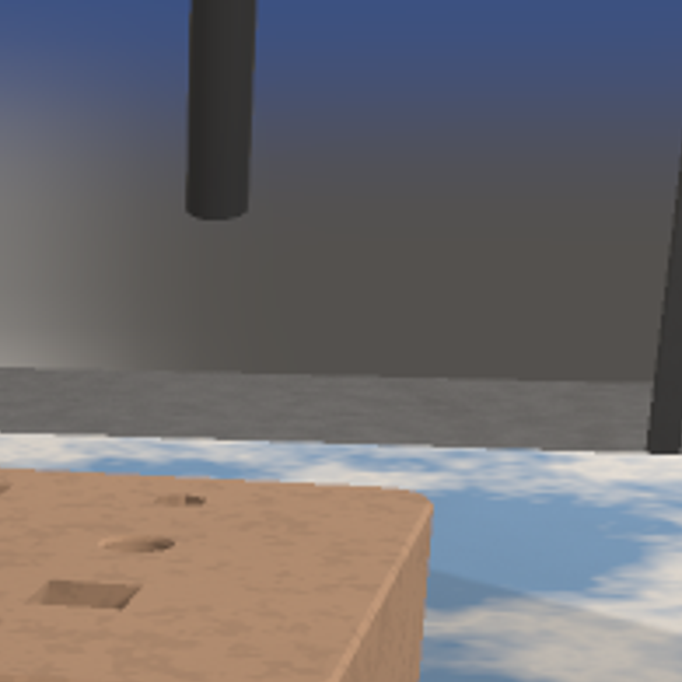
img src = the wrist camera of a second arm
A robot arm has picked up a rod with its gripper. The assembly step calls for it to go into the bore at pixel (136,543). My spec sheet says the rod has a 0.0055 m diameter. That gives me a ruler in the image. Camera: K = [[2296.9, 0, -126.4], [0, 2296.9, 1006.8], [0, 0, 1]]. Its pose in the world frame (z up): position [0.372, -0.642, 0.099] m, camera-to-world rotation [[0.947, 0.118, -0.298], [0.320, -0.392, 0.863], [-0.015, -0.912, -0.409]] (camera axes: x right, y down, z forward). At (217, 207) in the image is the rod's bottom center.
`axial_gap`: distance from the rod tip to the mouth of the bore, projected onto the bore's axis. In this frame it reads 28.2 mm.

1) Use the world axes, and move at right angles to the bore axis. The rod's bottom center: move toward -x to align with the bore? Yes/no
Yes
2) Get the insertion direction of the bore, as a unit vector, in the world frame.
[0.00, 0.00, -1.00]
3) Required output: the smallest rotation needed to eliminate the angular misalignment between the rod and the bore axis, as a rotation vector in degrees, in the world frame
[-18, -3, 0]
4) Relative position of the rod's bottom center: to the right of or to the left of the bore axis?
Right
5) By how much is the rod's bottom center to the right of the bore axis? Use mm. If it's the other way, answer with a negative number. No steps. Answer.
6
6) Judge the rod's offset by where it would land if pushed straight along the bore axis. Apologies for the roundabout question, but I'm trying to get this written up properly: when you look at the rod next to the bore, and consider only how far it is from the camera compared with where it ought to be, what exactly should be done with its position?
Move it closer to the camera
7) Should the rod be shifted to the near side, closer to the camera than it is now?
Yes
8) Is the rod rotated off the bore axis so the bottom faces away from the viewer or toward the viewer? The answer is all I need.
Away
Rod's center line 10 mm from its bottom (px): (220, 91)
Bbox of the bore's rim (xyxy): [102, 536, 170, 551]
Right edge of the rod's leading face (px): (248, 206)
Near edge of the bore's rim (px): (135, 551)
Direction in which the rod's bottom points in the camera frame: [0.07, 0.74, 0.67]
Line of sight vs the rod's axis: 66.5°
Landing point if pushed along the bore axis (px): (202, 531)
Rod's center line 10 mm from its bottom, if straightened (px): (222, 83)
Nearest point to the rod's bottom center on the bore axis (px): (146, 213)
